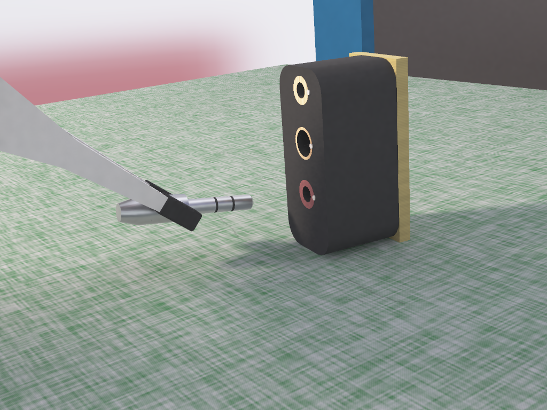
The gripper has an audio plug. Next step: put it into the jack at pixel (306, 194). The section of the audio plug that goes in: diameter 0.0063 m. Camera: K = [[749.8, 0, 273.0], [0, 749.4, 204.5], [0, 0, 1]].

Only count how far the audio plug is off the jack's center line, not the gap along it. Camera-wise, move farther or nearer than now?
Nearer
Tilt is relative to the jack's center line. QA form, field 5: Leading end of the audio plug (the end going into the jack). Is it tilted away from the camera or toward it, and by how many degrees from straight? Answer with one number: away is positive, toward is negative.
3°
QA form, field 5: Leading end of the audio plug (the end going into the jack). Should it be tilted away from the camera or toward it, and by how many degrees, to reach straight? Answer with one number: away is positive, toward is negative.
-3°
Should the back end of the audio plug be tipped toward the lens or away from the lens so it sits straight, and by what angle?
Away from the lens, 3°
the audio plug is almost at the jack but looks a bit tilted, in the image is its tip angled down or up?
its tip is angled down.
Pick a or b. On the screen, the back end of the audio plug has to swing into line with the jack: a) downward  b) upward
a
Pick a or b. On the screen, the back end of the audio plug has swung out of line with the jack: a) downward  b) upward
b
